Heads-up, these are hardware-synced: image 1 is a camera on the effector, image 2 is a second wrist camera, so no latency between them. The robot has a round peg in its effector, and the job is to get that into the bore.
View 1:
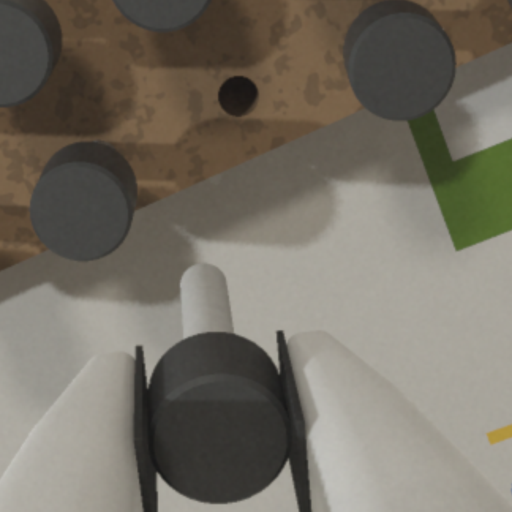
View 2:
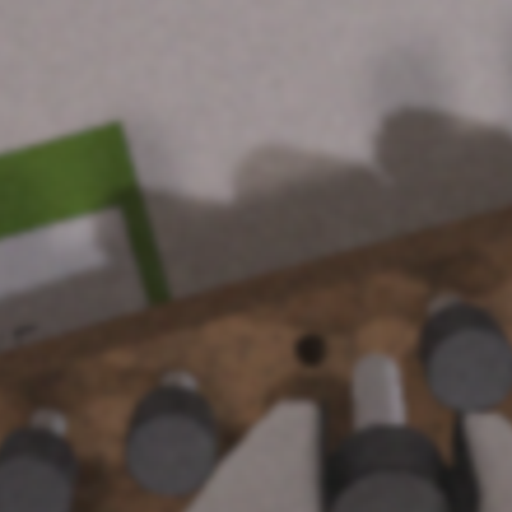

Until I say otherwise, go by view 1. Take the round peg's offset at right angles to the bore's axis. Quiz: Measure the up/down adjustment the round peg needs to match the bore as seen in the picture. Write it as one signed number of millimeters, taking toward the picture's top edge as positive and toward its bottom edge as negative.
+12.1 mm
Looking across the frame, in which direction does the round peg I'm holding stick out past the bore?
To the left.
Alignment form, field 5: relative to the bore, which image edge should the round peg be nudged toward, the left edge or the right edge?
Right edge
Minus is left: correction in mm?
3.7 mm
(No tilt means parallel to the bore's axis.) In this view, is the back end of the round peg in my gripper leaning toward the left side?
No
